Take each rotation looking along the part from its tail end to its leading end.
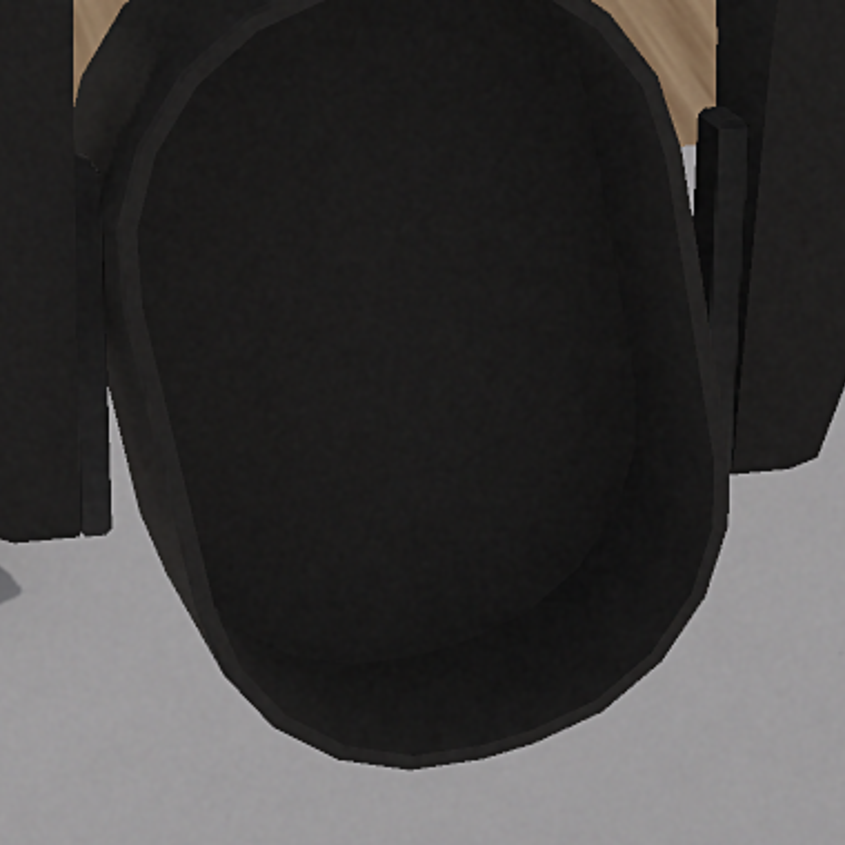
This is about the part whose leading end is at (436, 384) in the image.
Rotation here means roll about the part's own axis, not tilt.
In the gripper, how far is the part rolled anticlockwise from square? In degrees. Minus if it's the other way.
-12
